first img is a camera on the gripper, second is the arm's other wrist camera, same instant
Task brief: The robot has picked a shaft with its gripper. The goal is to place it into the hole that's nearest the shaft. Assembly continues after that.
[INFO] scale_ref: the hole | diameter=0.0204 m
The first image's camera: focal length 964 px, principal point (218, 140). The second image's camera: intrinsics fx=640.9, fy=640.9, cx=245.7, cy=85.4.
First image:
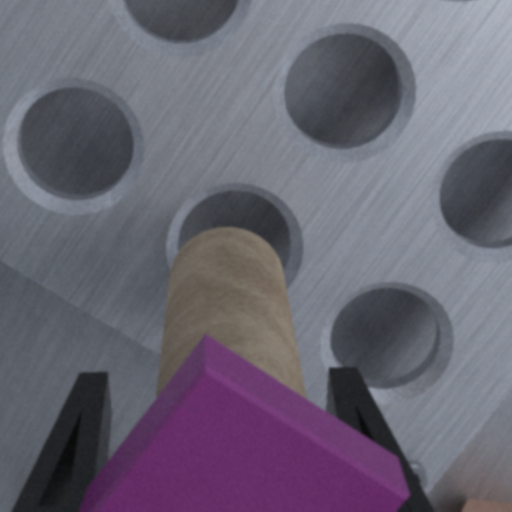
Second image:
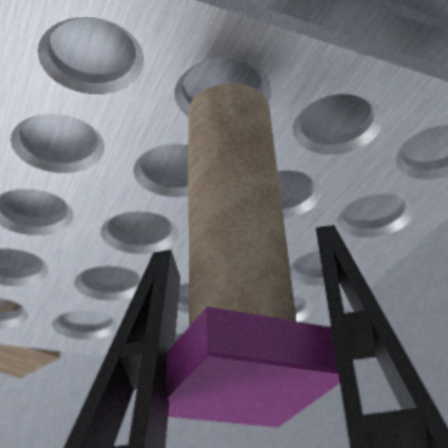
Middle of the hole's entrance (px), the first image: (235, 248)
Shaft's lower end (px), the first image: (226, 281)
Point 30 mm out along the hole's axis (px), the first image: (240, 321)
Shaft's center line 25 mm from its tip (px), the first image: (229, 349)
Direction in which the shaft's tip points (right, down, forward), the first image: [-0.01, -0.25, 0.97]
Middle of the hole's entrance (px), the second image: (223, 94)
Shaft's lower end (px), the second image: (229, 112)
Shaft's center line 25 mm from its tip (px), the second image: (234, 199)
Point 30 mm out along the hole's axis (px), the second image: (227, 191)
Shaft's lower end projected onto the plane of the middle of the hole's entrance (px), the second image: (227, 86)
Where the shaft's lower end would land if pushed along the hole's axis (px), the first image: (225, 261)

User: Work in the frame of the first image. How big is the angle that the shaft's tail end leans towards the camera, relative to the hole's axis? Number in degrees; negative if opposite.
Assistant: 0.0

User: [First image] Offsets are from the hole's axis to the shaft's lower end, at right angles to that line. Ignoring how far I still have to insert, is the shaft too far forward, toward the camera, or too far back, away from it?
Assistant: It's too far back.
